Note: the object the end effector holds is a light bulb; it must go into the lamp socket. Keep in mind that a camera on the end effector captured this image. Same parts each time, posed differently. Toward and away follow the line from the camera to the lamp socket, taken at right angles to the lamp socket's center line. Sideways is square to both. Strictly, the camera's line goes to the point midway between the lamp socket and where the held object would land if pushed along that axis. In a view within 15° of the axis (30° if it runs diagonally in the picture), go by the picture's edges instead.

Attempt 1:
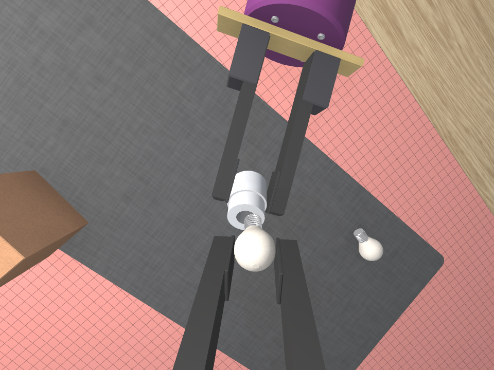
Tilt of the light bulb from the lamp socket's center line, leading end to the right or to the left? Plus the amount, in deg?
5° left

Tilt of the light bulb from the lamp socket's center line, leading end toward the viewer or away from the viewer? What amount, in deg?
6° away

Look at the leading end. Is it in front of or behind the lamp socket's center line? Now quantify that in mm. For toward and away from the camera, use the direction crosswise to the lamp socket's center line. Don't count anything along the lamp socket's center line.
0.0 mm

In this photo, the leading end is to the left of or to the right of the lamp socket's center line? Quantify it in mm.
4.8 mm right

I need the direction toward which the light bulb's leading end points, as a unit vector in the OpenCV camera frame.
[-0.03, -0.55, 0.84]

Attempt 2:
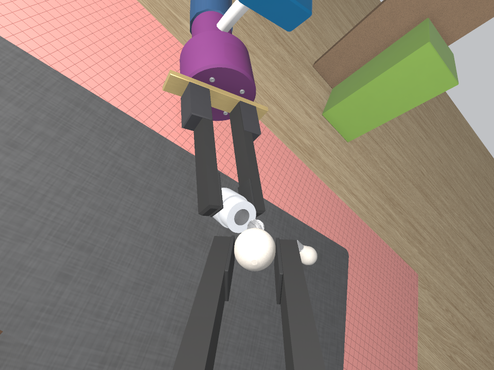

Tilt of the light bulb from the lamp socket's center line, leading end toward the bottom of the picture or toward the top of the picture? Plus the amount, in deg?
25° up

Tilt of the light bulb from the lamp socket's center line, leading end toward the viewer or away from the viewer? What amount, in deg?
23° away

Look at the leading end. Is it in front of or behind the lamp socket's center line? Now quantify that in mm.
2.6 mm in front

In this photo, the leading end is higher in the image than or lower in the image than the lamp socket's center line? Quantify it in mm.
0.5 mm higher

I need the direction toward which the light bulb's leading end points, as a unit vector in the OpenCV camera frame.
[0.05, -0.36, 0.93]

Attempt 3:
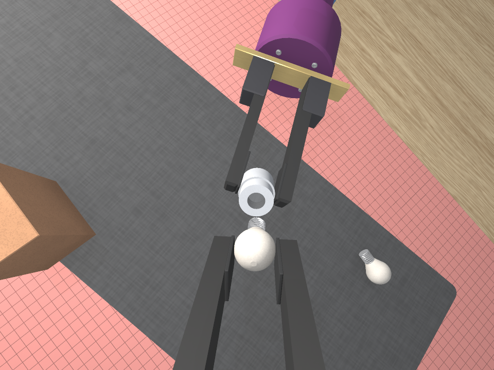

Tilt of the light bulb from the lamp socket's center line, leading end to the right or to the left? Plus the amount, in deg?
1° right

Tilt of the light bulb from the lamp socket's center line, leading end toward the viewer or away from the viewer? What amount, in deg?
4° toward

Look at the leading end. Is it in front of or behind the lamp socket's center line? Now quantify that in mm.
9.5 mm behind

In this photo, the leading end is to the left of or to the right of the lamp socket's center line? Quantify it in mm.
1.1 mm right

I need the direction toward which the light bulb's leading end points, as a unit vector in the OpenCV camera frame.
[0.08, -0.43, 0.90]

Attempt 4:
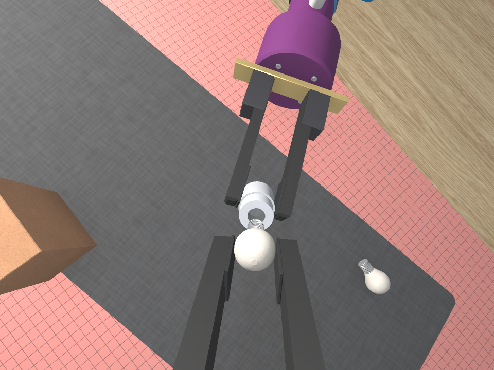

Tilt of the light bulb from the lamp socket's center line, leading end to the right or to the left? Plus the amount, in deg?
0°

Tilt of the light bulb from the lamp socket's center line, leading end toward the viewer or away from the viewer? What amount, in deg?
0°

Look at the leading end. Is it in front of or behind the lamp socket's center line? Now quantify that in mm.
0.0 mm

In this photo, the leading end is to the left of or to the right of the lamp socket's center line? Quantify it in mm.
0.1 mm left

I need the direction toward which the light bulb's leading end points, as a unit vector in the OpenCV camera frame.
[0.05, -0.37, 0.93]

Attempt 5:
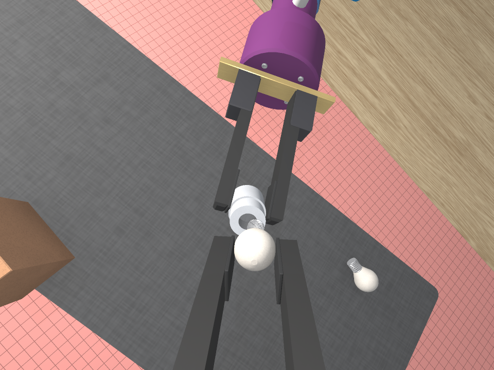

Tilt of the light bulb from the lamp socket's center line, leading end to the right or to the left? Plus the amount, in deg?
4° right

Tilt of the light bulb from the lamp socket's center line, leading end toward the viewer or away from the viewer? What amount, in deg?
1° away

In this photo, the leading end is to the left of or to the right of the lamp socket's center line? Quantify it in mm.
5.4 mm right

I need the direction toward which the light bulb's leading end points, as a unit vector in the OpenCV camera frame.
[0.05, -0.36, 0.93]

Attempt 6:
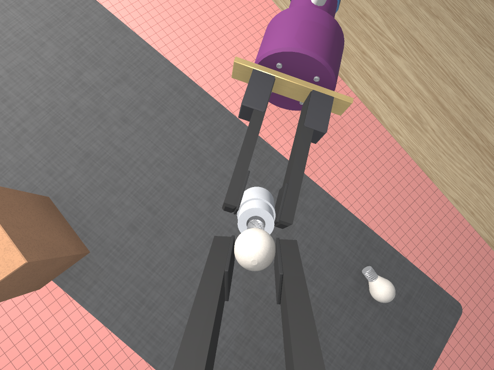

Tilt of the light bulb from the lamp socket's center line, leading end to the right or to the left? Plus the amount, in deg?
0°

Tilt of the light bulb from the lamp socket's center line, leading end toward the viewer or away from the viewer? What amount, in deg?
0°

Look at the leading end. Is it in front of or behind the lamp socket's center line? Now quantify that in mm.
0.0 mm

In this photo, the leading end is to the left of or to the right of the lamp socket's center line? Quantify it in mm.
0.0 mm

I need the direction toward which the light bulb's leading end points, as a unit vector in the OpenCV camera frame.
[0.05, -0.36, 0.93]

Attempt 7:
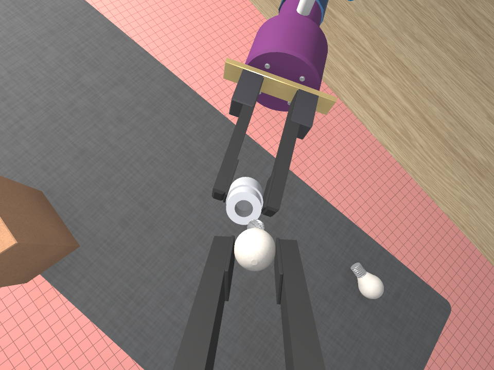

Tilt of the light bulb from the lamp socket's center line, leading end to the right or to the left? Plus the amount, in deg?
1° right

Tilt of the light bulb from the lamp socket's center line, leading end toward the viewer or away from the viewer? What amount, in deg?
4° toward

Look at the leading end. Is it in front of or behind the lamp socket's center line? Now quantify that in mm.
7.7 mm behind

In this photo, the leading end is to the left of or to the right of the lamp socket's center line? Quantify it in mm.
9.4 mm right

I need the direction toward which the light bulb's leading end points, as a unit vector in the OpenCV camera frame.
[0.05, -0.36, 0.93]
